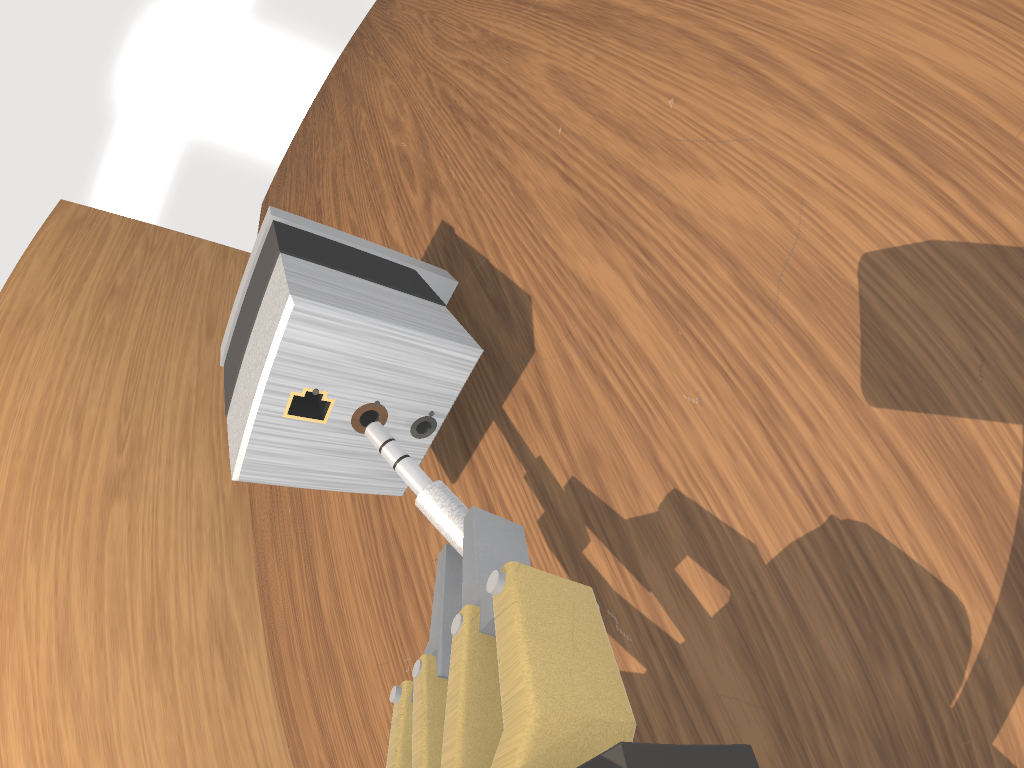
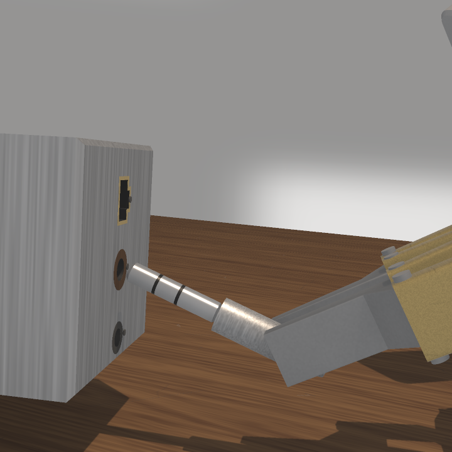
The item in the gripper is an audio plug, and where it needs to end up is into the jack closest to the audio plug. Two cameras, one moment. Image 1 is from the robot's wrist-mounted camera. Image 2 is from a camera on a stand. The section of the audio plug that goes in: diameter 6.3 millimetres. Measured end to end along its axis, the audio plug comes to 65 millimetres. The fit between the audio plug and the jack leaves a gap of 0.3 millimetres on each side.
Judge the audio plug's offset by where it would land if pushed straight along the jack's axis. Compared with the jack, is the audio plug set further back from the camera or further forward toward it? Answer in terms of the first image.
Further back
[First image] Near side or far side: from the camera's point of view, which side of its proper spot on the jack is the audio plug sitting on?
Far side
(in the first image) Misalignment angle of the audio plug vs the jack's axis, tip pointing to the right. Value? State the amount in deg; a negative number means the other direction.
-14
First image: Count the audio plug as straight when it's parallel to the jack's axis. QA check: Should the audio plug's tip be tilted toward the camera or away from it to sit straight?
The tip should be tilted 15° away from the camera.
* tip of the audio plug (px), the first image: (371, 427)
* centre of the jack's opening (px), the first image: (369, 418)
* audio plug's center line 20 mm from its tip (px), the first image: (408, 470)
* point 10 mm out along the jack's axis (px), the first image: (378, 438)
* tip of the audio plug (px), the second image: (129, 270)
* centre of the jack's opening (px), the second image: (120, 269)
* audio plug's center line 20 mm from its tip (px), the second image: (189, 299)
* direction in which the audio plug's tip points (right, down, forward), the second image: [-0.90, -0.42, 0.13]
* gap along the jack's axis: 3 mm
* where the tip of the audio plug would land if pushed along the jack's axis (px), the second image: (119, 269)
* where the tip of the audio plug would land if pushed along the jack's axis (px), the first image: (368, 420)
